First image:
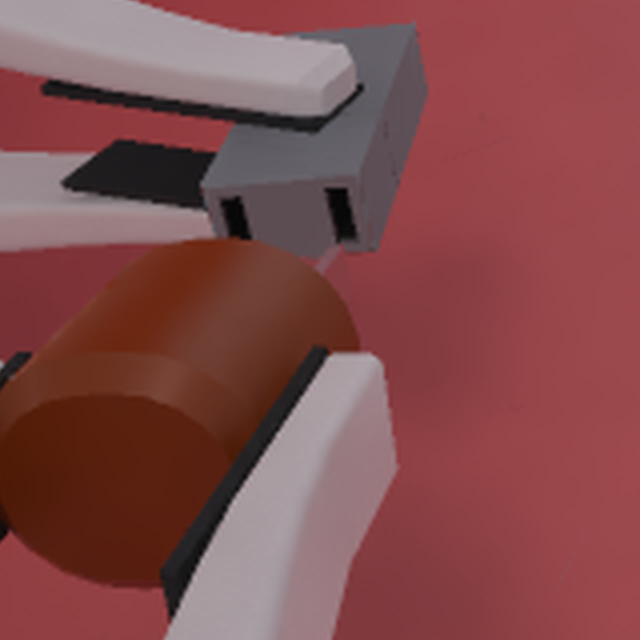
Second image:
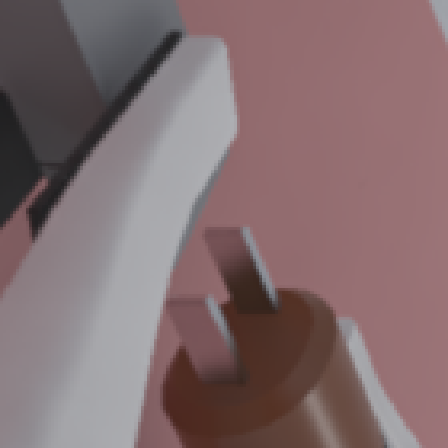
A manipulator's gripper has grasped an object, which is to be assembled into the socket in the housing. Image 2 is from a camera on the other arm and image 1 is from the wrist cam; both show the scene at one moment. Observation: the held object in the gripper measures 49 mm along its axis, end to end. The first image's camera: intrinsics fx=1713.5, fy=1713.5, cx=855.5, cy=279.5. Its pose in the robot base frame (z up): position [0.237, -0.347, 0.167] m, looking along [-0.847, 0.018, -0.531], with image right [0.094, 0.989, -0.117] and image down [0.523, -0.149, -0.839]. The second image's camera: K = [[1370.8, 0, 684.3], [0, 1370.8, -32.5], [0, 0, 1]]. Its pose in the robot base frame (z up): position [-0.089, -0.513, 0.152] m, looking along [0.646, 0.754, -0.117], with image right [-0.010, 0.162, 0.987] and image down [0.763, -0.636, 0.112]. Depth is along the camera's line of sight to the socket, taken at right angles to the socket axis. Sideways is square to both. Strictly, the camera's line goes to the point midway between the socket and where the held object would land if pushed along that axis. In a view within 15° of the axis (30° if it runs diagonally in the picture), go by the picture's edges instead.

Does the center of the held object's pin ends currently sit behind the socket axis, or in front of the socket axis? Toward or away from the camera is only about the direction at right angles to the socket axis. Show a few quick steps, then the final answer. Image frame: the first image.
The first image: tip at (288, 272), socket at (289, 220)
The second image: tip at (206, 263), socket at (162, 207)
Let g be the gap along the axis, d the offset away from the first image's camera, and s the offset to the right in the first image
s ≈ 2.2 mm
In the first image it looks 5.6 mm out along the axis: 0.5 g + 0.87 d - 0.01 s = 5.6
In the second image it looks 9.3 mm out along the axis: 0.71 g - 0.07 d - 0.7 s = 9.3
Solving: g = 15.1 mm, d = -2.2 mm
=> In front
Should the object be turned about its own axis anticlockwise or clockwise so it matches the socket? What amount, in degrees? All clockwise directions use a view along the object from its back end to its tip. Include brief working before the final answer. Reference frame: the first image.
Across its tip, its midline runs from (227, 276) to (350, 268)
Matched to the socket, that would run from (227, 275) to (350, 269)
So it's rolled about 0°
=> 0°
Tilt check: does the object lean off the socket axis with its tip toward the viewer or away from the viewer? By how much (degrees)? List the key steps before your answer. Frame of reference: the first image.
Tip at (288, 272)
30 mm back along its center line: (195, 391)
If it were straight, that would be at (229, 418)
The difference has a component of 12.0 px toward the viewer
At about 8.31 px/mm, that's 12.0 / 8.31 = 1.4 mm
Its back end leans asin(1.4 / 30) = 3° that way, so its tip points away from the viewer
=> Away, 3°
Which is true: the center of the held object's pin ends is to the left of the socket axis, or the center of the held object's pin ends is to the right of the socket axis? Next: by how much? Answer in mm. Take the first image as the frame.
Right, 2.2 mm
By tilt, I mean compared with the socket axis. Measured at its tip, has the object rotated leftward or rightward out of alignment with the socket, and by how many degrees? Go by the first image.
Rightward, 8°
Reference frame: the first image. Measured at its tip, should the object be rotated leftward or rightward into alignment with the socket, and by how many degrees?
Leftward, 8°
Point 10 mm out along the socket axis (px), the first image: (272, 259)
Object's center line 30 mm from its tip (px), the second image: (271, 404)
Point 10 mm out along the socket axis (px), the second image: (183, 257)
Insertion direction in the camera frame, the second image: [-0.03, -0.77, -0.64]
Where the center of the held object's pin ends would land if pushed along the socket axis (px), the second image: (176, 189)
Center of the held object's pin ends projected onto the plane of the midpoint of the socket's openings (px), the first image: (313, 212)
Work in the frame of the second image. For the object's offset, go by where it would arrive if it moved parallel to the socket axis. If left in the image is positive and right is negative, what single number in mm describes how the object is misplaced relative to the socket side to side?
-2.4 mm
